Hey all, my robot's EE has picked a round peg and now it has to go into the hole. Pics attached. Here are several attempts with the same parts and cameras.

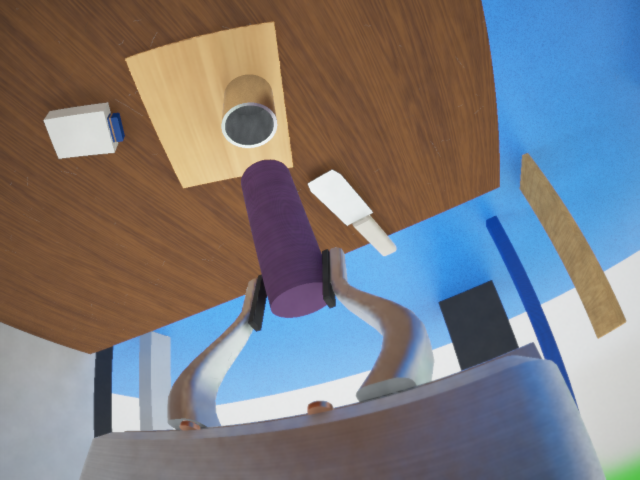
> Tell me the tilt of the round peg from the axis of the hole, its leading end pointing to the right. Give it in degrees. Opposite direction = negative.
-7.0
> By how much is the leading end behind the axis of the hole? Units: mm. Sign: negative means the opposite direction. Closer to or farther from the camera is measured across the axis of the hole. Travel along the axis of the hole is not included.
13.5
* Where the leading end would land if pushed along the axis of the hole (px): [262, 145]
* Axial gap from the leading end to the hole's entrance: 26.6 mm

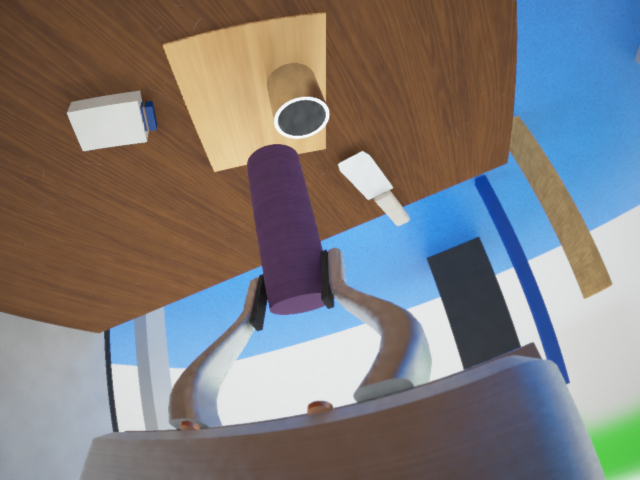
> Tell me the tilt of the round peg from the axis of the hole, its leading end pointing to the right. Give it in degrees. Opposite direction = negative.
0.0
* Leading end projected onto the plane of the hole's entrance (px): [265, 125]
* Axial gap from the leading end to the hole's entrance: 25.7 mm

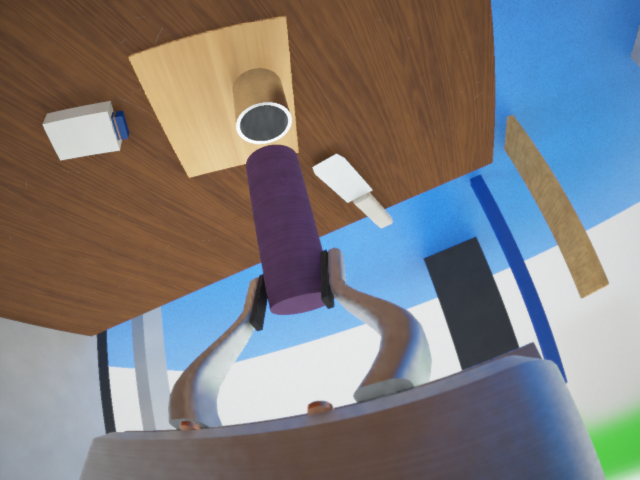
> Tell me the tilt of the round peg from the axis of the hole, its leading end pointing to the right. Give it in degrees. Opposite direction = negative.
0.0
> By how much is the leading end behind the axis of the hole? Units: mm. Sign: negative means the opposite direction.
0.0
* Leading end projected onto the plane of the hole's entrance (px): [264, 124]
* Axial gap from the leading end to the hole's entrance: 27.2 mm

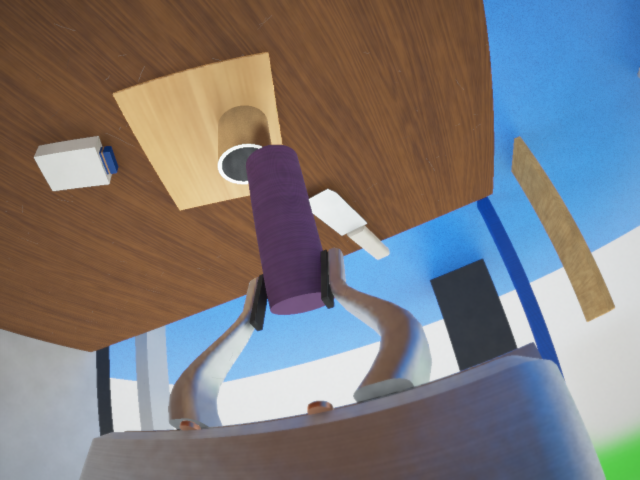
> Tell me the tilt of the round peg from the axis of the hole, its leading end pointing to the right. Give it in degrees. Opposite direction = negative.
-1.9
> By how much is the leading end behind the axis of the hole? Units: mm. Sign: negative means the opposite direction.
-10.4
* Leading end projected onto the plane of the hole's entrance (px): [269, 147]
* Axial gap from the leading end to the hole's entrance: 10.9 mm

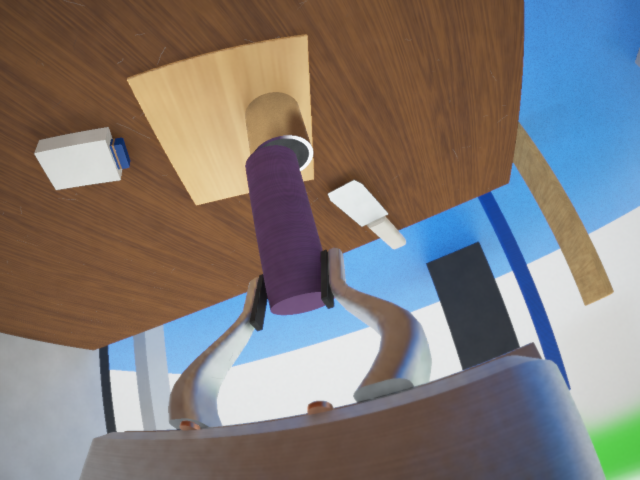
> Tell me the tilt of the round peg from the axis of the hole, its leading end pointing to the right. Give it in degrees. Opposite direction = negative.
-0.6
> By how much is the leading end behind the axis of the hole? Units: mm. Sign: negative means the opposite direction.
1.9
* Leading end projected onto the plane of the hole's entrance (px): [271, 163]
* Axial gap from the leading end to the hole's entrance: 0.3 mm

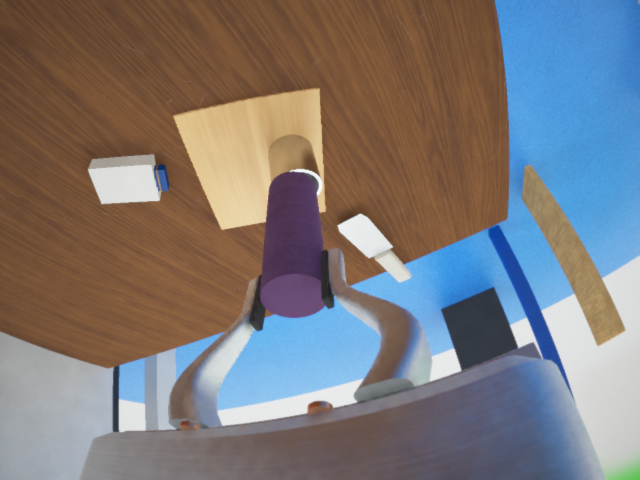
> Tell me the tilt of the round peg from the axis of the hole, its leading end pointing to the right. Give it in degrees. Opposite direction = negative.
4.7
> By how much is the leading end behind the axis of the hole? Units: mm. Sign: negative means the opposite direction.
-12.7
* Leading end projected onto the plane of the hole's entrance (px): [289, 173]
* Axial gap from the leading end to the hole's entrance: 14.4 mm
